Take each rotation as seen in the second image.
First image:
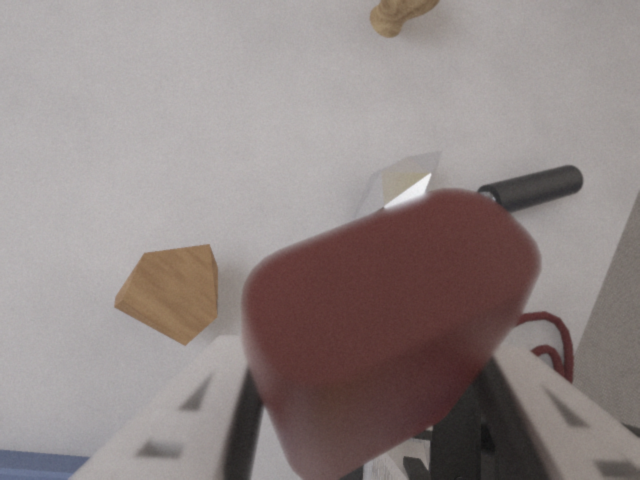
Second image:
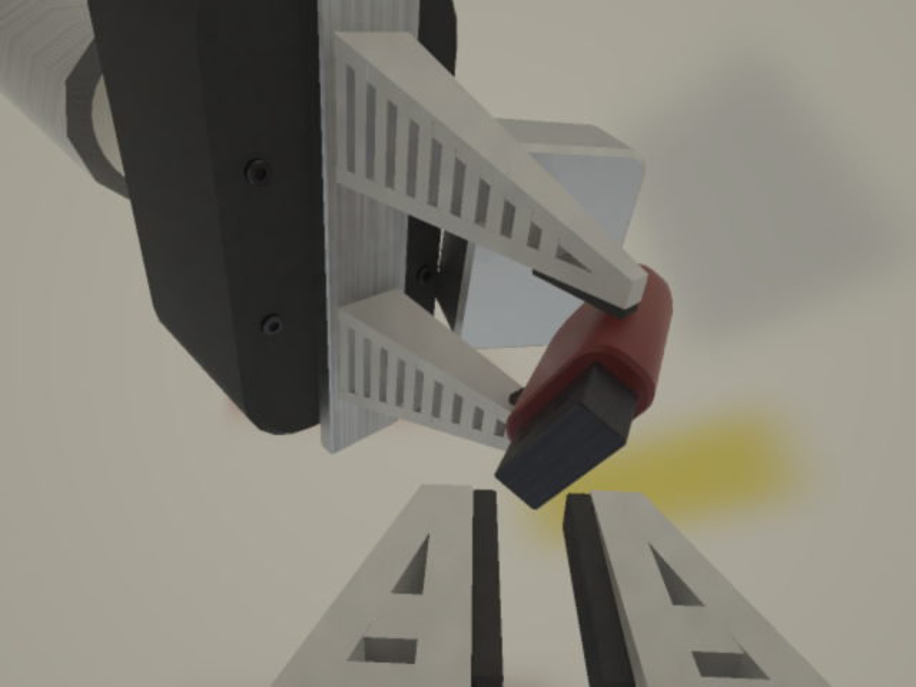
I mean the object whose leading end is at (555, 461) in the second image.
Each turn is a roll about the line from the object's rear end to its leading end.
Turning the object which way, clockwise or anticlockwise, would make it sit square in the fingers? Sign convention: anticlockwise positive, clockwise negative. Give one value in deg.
28

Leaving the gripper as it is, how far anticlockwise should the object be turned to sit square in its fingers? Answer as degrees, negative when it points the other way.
28

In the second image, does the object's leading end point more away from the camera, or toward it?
Toward
